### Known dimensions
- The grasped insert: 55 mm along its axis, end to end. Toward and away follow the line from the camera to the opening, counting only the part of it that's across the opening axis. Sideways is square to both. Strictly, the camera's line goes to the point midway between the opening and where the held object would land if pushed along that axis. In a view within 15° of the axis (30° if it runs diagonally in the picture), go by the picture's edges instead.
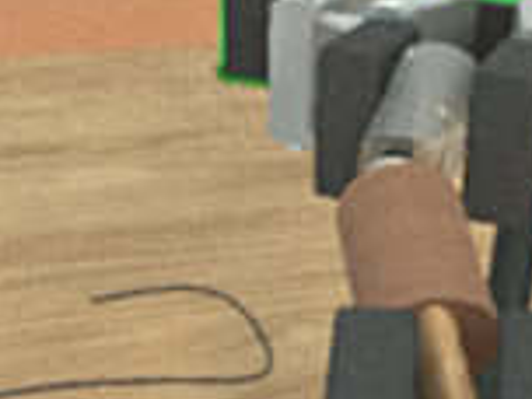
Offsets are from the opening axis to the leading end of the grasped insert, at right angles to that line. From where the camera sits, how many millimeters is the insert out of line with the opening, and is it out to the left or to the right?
1 mm, to the left
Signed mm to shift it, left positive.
-1 mm
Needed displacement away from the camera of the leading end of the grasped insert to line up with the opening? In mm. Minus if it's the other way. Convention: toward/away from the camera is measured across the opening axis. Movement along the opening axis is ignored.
2
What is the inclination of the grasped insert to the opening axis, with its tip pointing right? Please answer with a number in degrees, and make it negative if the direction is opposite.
-23.0
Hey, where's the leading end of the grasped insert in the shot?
[390, 179]
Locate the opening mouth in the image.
[403, 175]
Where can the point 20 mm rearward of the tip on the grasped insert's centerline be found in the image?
[416, 283]
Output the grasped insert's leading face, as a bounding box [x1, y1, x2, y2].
[360, 155, 418, 202]
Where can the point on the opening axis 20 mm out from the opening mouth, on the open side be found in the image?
[364, 273]
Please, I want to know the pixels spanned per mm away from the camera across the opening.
5.5
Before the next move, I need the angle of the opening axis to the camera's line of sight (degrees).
41.6
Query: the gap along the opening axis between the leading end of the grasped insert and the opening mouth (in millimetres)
4
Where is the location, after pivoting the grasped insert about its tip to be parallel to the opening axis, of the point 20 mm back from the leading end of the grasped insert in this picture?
[349, 280]
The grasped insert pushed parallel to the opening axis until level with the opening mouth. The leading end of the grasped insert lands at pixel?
[397, 160]
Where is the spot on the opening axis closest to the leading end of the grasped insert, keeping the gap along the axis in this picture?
[395, 194]
